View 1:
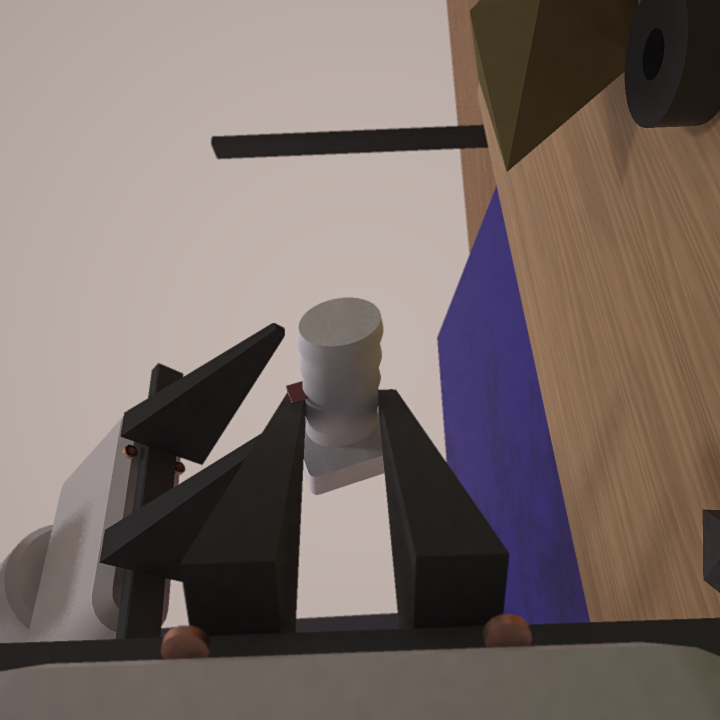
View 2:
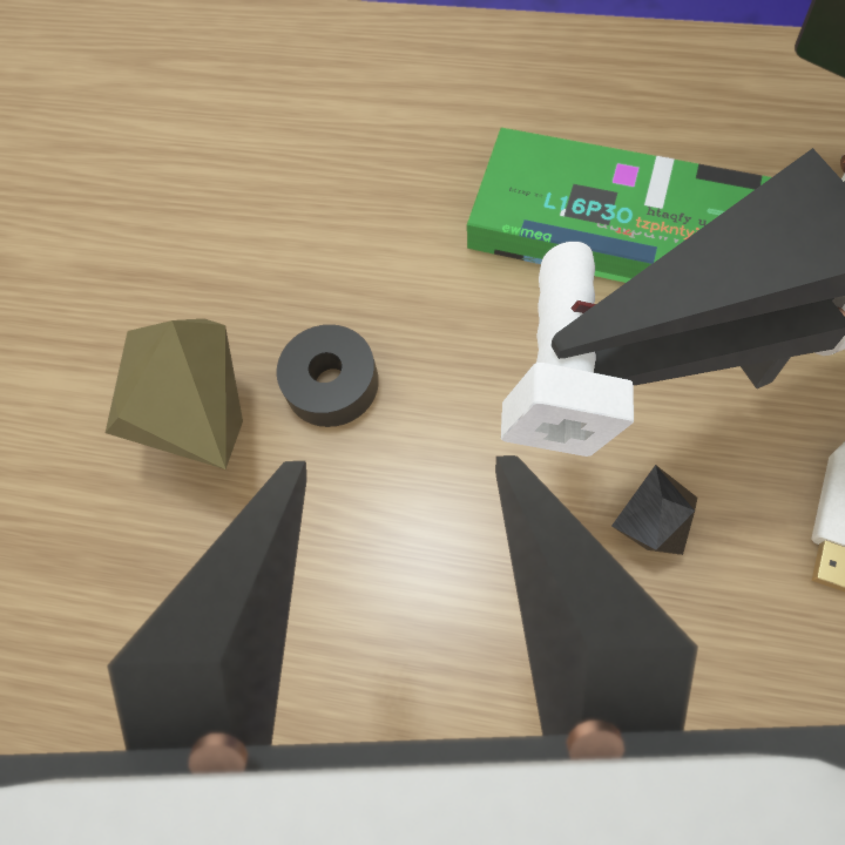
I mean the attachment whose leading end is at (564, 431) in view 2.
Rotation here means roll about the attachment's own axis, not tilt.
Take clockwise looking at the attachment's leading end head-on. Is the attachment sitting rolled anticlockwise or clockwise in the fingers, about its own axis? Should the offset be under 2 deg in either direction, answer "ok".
Clockwise
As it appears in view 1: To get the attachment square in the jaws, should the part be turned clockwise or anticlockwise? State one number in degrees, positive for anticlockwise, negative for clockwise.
-18
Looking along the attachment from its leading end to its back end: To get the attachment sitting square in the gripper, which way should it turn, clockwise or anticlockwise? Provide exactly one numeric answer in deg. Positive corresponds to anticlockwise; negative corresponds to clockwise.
18
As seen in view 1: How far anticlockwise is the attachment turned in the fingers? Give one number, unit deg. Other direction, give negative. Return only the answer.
18
